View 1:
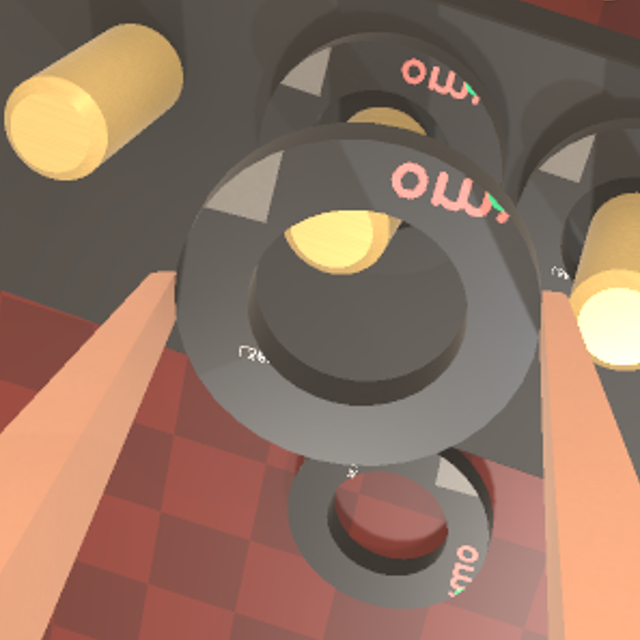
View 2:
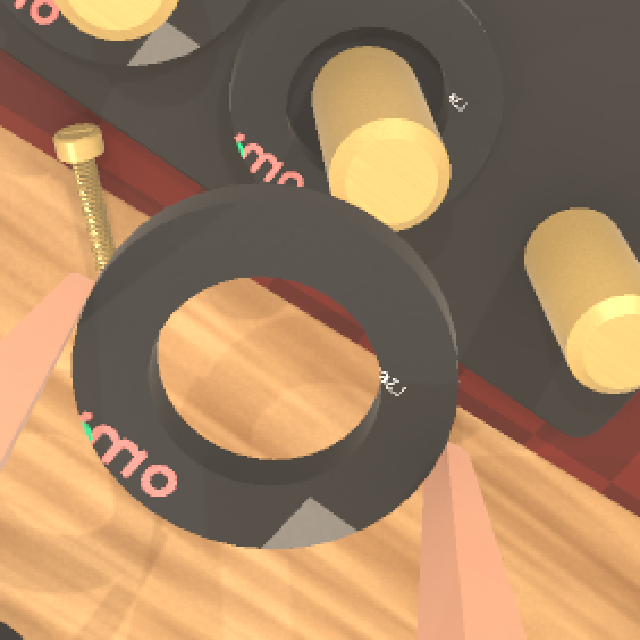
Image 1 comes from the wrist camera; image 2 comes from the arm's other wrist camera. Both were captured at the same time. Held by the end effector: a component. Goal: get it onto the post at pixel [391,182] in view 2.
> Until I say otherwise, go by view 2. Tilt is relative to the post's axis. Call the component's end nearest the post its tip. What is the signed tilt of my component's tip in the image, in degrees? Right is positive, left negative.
7°

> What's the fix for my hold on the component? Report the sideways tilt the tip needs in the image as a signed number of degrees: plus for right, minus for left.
-7°

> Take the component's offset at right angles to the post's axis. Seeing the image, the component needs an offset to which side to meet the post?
The right

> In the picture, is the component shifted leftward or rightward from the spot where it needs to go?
It's shifted leftward.

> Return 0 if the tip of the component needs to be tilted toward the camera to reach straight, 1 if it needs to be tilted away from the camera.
0
